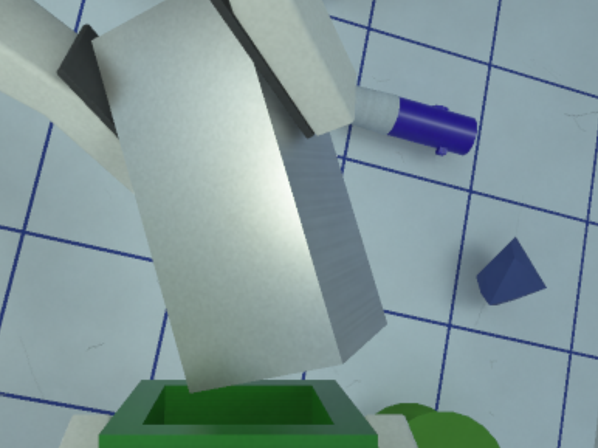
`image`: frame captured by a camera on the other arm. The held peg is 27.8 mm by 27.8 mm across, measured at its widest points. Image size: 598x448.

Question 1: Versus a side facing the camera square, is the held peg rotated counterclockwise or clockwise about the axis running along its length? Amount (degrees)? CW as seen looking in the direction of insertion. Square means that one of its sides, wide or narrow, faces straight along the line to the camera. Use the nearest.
25.4° clockwise

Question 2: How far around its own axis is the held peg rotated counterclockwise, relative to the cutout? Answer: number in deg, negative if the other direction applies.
-27.9

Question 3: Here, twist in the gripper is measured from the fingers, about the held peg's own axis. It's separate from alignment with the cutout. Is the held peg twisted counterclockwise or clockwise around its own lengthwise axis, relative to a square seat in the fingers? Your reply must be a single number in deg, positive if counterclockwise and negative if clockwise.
2.5

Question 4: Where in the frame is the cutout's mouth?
(238,402)

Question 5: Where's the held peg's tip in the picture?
(294,356)

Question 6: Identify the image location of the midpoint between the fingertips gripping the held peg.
(242,140)

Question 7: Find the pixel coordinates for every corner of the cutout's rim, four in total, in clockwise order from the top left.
(164,384), (311,384), (334,424), (142,424)

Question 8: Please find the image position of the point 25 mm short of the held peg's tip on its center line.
(254,221)

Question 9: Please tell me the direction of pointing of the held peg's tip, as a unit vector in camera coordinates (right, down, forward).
[0.28, 0.96, -0.07]

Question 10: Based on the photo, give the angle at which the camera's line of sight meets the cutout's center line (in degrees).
77.1

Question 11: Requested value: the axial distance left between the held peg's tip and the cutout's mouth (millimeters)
7.7
